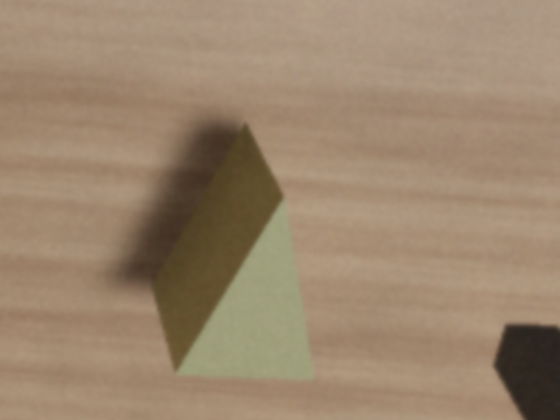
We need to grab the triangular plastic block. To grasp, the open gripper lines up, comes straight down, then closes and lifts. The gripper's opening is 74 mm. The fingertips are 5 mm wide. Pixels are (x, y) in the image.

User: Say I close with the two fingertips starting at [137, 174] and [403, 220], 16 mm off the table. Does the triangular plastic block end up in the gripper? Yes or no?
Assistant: Yes
